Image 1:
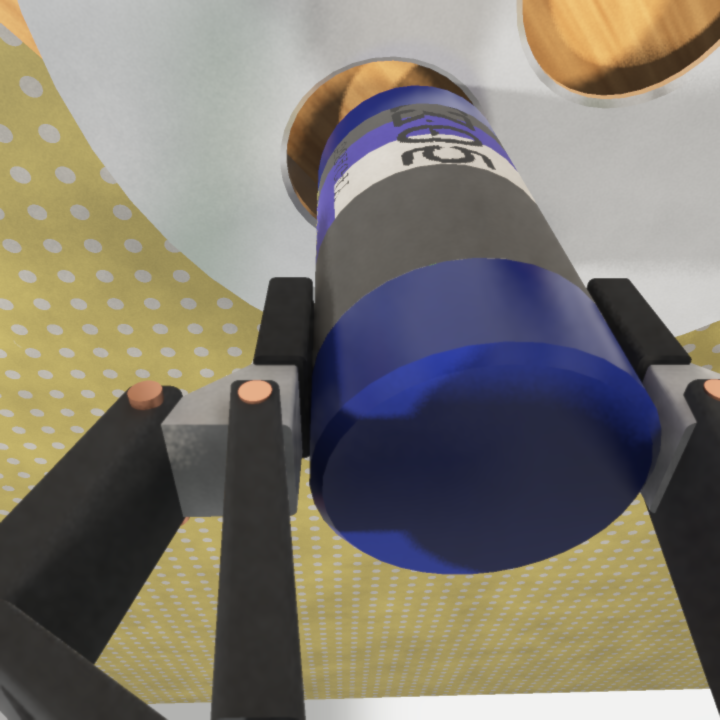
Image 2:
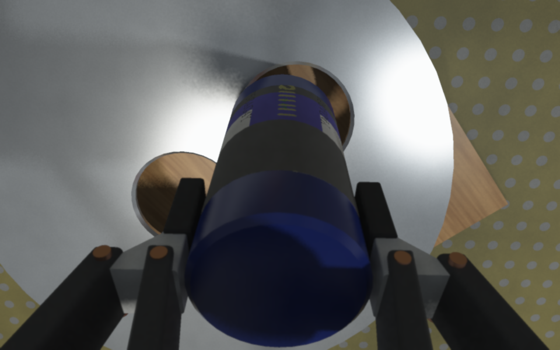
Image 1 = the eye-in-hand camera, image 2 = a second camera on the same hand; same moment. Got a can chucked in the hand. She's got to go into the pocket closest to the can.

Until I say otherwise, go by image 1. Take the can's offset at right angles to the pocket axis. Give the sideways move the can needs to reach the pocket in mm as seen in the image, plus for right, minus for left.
-6 mm
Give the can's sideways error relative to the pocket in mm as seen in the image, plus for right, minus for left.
+6 mm
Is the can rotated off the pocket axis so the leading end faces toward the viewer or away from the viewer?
Away
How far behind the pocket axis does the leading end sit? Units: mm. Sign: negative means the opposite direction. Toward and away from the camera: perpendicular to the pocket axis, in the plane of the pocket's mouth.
2
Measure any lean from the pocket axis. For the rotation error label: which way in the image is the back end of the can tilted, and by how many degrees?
Right, 2.0°
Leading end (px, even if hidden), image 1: (409,179)
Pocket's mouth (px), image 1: (386,165)
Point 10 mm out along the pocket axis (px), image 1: (388,185)
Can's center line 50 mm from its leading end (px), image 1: (432,272)
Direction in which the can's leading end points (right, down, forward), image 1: [-0.04, -0.64, 0.76]
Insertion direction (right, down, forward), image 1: [-0.03, -0.75, 0.66]
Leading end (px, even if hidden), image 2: (282,123)
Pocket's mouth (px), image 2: (295,122)
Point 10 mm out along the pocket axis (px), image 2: (295,127)
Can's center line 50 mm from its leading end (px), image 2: (281,176)
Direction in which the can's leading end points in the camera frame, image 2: [0.02, -0.53, 0.85]
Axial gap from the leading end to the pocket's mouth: 6 mm
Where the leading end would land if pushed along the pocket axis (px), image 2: (282,120)
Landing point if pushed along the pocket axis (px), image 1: (407,168)
